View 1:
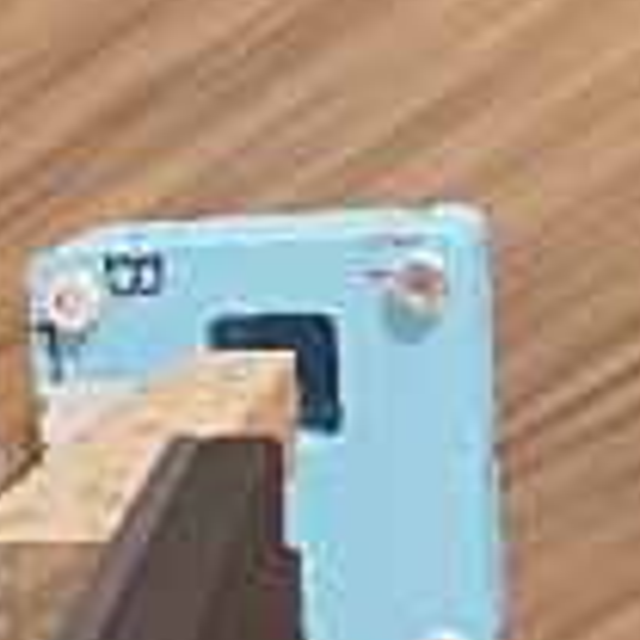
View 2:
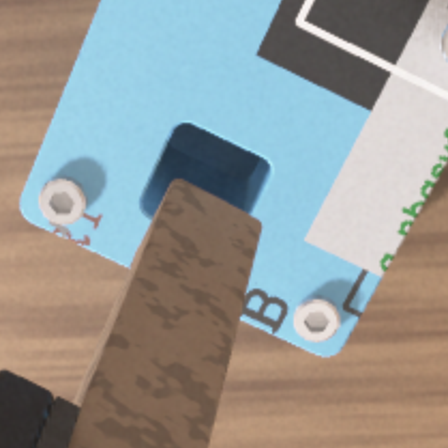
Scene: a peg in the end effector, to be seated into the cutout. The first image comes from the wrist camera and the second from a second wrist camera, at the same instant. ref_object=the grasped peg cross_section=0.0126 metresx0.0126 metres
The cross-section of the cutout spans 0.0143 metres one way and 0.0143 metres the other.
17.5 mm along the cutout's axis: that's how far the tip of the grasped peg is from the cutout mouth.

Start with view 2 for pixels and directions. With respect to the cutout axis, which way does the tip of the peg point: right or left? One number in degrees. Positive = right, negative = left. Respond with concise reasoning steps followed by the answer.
Tip at (198, 239)
50 mm back along its center line: (133, 434)
If it were straight, that would be at (144, 432)
The difference has a component of 9.7 px left
At about 10.25 px/mm, that's 9.7 / 10.25 = 0.9 mm
Its tail end leans asin(0.9 / 50) = 1° that way, so its tip points right
Final answer: 1
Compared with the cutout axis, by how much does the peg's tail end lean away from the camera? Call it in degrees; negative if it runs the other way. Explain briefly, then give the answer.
If it were straight, the peg would be seen about 23° from end-on
It's seen about 23° from end-on
Its tail end leans 23 - 23 = 0°
Final answer: 0
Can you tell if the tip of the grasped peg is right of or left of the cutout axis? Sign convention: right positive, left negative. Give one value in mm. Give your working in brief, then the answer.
Tip at (198, 239), cutout at (205, 187)
Gap along the axis ≈ 17.5 mm
Pushed straight in, it lands at (212, 189)
Its miss has a component of 7.2 px right
Scale that way ≈ 7.41 px/mm
Offset = 7.2 / 7.41 = 1.0 mm
Final answer: 1.0
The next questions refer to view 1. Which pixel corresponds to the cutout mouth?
(273, 379)
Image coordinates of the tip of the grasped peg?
(237, 411)
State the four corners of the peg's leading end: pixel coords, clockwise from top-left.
(181, 357), (290, 356), (293, 464), (185, 465)
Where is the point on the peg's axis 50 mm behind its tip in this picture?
(137, 523)
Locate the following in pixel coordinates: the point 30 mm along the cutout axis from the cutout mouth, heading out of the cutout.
(224, 433)
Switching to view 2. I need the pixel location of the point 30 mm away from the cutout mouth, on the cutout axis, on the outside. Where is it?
(179, 276)
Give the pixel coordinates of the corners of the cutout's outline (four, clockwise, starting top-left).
(178, 118), (276, 164), (231, 254), (136, 210)
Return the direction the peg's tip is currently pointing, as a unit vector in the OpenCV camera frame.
[0.12, -0.51, 0.85]
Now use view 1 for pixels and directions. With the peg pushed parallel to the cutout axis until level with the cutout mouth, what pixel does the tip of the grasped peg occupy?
(265, 381)
